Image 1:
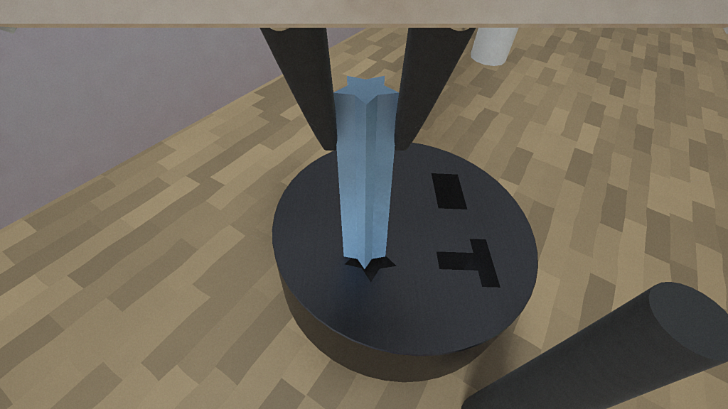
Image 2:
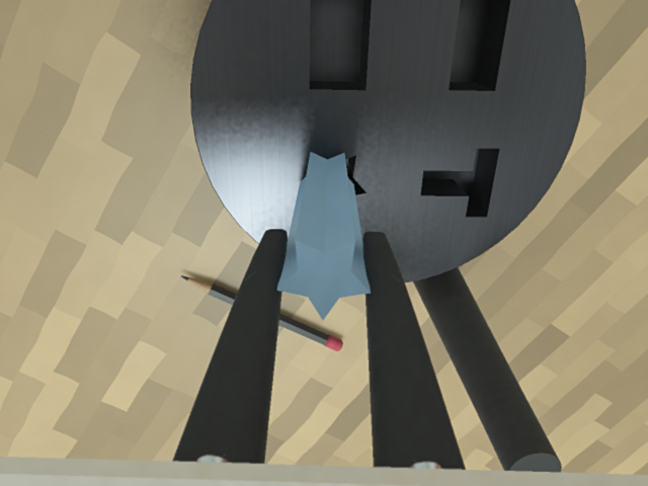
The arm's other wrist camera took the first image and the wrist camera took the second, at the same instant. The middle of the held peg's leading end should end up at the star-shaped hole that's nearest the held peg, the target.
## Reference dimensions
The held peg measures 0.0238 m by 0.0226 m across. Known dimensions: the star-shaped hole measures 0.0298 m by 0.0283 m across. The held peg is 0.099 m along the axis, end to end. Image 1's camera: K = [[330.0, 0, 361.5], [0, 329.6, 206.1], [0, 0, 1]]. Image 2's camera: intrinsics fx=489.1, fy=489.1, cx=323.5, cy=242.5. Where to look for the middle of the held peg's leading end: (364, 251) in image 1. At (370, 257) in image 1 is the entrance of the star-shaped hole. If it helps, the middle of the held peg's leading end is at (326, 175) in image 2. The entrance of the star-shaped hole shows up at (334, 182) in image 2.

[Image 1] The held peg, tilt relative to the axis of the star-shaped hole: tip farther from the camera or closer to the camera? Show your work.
Tip at (364, 251)
50 mm back along its center line: (365, 187)
If it were straight, that would be at (371, 191)
The difference has a component of 3.5 px farther from the camera
At about 1.52 px/mm, that's 3.5 / 1.52 = 2.3 mm
Its back end leans asin(2.3 / 50) = 3° that way, so its tip points closer to the camera
Answer: closer

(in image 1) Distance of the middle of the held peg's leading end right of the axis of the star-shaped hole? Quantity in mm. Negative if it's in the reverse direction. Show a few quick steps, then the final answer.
Tip at (364, 251), star-shaped hole at (370, 257)
Gap along the axis ≈ 1.1 mm
Pushed straight in, it lands at (364, 252)
Its miss has a component of 6.7 px left
Scale that way ≈ 1.73 px/mm
Offset = 6.7 / 1.73 = 3.9 mm
Answer: -3.9

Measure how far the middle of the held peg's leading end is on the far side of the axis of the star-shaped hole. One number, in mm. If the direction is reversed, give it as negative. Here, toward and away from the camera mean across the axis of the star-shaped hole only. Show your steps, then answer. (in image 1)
Image 1: tip at (364, 251), star-shaped hole at (370, 257)
Image 2: tip at (326, 175), star-shaped hole at (334, 182)
Let g be the gap along the axis, d the offset away from image 1's camera, and s the offset to the right in image 1
s ≈ -3.9 mm
In image 1 it looks 3.4 mm out along the axis: 0.54 g + 0.84 d + 0.02 s = 3.4
In image 2 it looks -3.9 mm out along the axis: 0.33 g - 0.89 d + 0.32 s = -3.9
Solving: g = 1.1 mm, d = 3.4 mm
Answer: 3.4

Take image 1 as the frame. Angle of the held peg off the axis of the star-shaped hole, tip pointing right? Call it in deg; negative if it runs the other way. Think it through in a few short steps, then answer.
Tip at (364, 251)
50 mm back along its center line: (365, 187)
If it were straight, that would be at (371, 191)
The difference has a component of 7.1 px left
At about 2.13 px/mm, that's 7.1 / 2.13 = 3.3 mm
Its back end leans asin(3.3 / 50) = 4° that way, so its tip points right
Answer: 4
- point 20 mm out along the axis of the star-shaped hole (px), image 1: (373, 237)
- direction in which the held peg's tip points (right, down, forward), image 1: [0.00, 0.70, 0.71]
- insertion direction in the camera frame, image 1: [-0.06, 0.66, 0.75]
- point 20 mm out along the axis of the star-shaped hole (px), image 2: (337, 198)
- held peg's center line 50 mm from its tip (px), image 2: (325, 213)
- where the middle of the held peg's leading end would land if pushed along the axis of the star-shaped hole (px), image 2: (326, 174)

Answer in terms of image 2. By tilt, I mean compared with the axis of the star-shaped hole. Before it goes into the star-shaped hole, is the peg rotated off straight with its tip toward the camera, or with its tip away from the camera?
It's rotated with its tip away from the camera.
